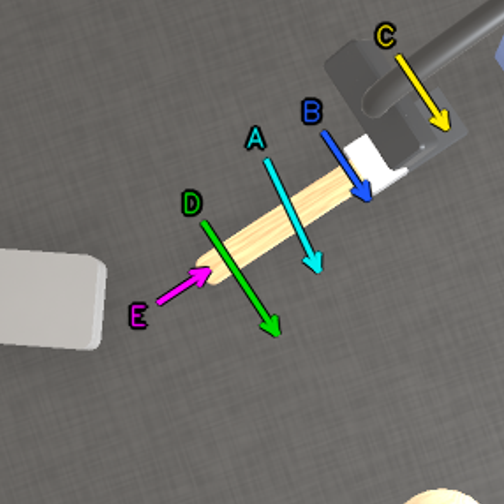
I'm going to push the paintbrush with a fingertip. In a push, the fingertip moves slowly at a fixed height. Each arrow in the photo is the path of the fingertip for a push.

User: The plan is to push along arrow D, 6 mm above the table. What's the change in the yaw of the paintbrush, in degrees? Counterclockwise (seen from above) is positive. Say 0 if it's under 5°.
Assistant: 34

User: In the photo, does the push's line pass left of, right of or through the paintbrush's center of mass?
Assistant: Left of it

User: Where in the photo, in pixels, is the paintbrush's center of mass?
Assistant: (345, 181)

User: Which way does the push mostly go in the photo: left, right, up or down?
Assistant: down
